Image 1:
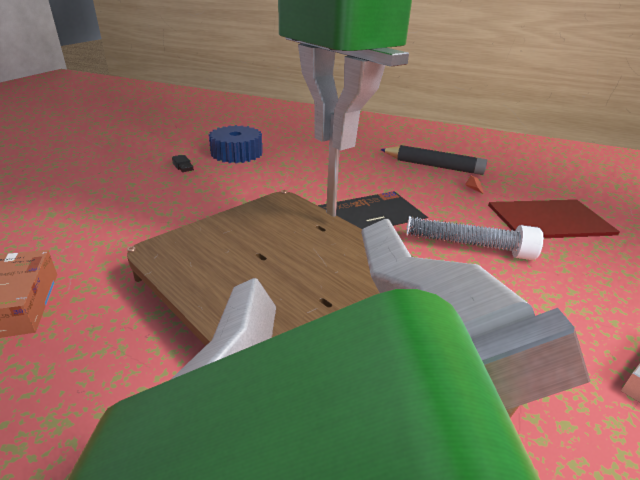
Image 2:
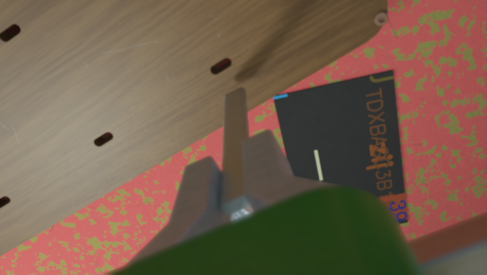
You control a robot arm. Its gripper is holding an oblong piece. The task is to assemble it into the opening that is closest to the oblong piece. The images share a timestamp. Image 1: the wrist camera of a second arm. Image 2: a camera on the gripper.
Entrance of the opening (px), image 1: (320, 228)
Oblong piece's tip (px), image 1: (330, 213)
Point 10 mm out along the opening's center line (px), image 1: (321, 216)
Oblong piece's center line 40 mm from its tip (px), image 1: (333, 161)
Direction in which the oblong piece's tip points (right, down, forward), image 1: [-0.03, 0.84, 0.54]
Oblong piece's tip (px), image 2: (235, 94)
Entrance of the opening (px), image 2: (221, 66)
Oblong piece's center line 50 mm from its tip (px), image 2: (236, 160)
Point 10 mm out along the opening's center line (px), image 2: (220, 75)
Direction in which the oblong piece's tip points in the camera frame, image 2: [-0.02, -0.45, 0.90]
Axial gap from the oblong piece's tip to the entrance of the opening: 8.3 mm
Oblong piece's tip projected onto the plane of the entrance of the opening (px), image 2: (235, 86)
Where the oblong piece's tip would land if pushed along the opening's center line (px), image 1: (330, 223)
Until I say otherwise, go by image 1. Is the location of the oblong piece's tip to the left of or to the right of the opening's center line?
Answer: Right
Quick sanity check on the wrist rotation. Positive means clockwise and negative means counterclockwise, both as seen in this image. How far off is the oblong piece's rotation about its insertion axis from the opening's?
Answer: 6°
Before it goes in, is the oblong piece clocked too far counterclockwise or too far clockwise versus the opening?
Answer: clockwise
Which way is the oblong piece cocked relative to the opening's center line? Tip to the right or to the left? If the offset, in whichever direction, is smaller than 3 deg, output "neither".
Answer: neither
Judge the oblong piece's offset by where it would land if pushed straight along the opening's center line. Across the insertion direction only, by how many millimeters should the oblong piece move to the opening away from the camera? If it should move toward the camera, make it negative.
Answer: -7.2 mm
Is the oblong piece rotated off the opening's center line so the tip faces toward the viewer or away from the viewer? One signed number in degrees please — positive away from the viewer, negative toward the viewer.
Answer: -1
